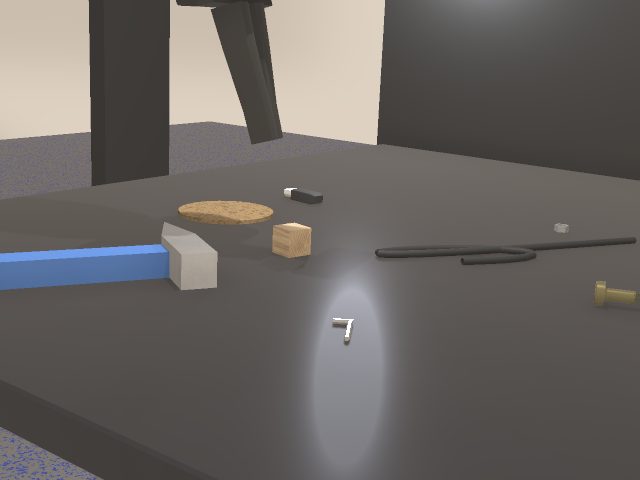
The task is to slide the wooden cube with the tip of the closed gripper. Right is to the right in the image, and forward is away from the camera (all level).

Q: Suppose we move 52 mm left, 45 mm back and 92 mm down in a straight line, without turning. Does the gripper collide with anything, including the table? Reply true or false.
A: true
